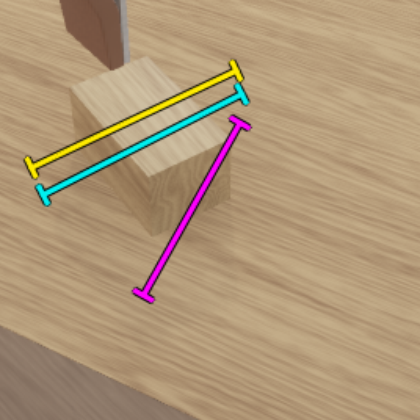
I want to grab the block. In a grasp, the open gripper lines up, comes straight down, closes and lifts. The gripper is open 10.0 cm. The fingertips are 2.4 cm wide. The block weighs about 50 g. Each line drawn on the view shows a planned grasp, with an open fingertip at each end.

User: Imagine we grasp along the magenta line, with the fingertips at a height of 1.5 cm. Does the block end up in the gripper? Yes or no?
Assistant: No
